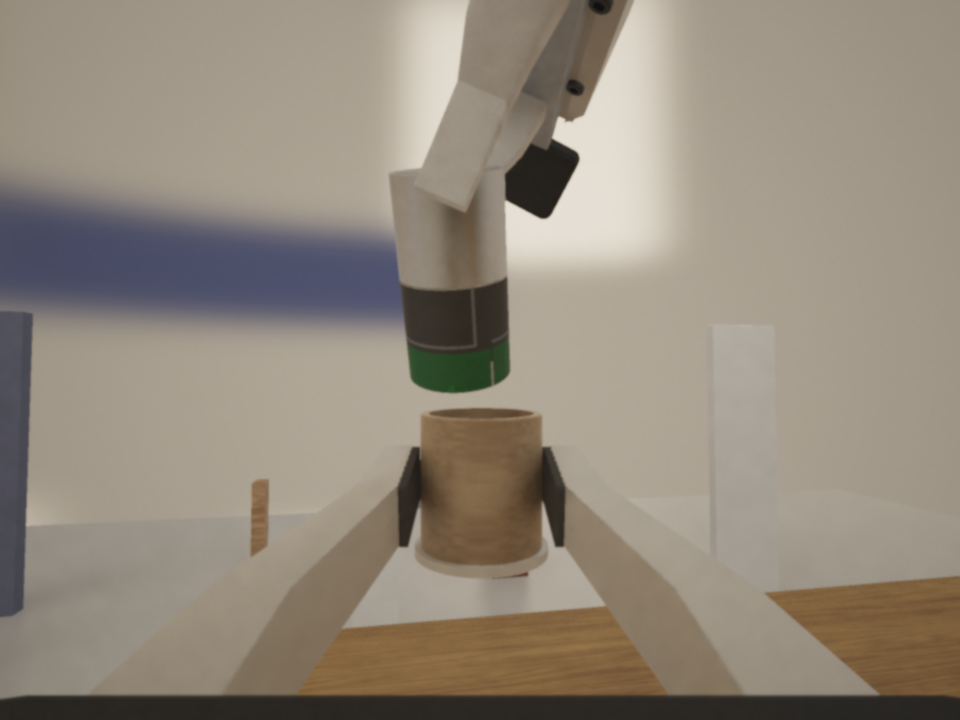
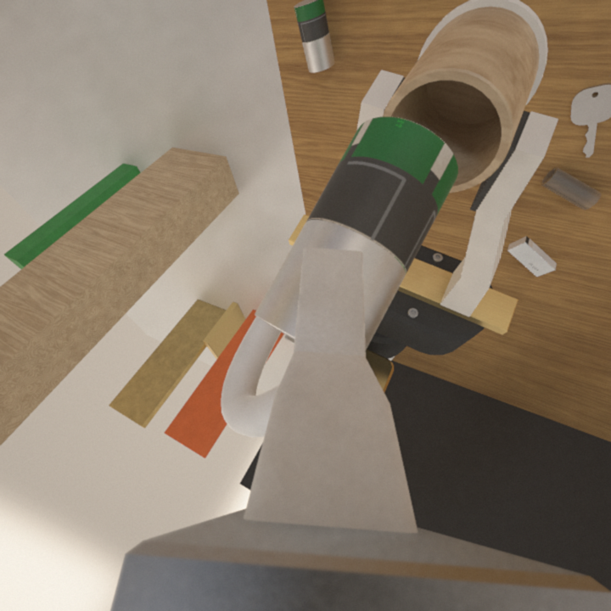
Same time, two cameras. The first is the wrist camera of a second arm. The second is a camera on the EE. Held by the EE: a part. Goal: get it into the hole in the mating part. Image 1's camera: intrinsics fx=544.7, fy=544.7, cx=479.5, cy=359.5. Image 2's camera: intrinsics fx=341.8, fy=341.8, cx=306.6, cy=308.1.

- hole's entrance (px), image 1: (481, 412)
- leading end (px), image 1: (460, 372)
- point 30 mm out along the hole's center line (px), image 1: (481, 297)
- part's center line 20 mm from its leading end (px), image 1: (455, 297)
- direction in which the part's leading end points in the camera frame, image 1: [0.05, 0.92, 0.38]
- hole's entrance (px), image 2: (439, 140)
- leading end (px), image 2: (404, 157)
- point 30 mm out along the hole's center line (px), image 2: (397, 219)
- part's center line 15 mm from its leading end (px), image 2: (375, 211)
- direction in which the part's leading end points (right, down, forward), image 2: [0.48, -0.88, 0.06]
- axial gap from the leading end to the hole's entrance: 0.0105 m
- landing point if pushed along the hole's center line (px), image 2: (419, 133)
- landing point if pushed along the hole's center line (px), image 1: (460, 412)
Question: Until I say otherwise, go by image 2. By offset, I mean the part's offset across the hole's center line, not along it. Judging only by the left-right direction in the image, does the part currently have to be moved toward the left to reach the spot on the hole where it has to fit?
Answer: No
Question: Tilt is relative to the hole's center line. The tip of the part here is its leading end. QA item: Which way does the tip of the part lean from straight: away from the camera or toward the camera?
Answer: The tip leans 22° toward the camera.
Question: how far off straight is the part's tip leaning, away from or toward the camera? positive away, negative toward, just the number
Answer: -22°
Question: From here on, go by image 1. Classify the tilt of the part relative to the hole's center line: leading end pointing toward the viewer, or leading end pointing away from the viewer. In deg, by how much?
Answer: 22° away
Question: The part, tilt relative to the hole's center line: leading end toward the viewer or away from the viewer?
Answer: away
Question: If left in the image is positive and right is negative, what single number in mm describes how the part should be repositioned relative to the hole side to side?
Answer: -5.4 mm
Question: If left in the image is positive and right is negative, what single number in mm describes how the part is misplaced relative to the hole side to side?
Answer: +5.4 mm
